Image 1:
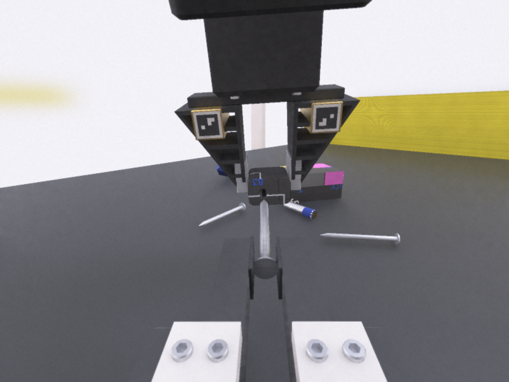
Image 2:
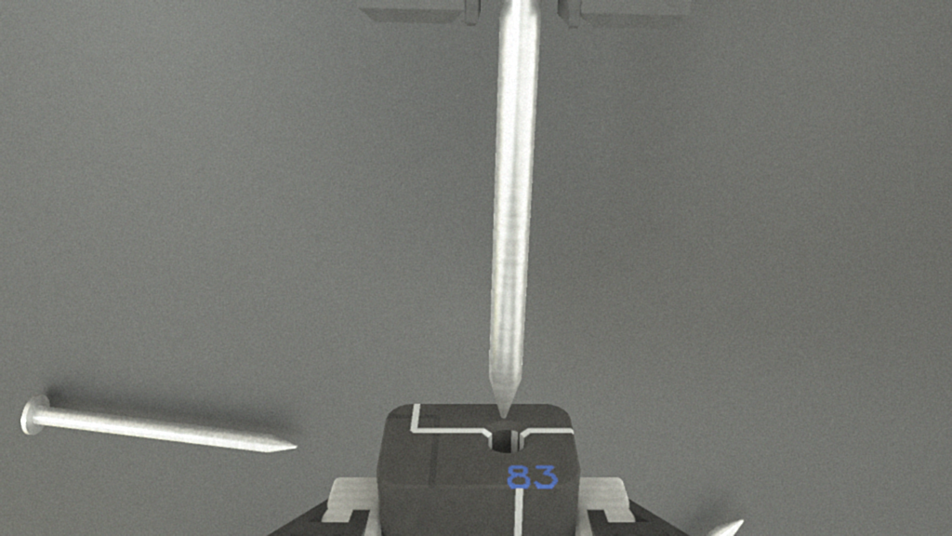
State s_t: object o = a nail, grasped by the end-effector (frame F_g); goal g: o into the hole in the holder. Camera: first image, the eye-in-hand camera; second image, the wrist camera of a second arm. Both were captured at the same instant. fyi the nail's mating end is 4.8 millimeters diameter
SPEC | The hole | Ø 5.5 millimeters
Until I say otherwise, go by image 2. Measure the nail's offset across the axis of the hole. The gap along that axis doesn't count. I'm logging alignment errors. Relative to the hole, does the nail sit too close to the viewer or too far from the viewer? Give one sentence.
It sits too far from the viewer.
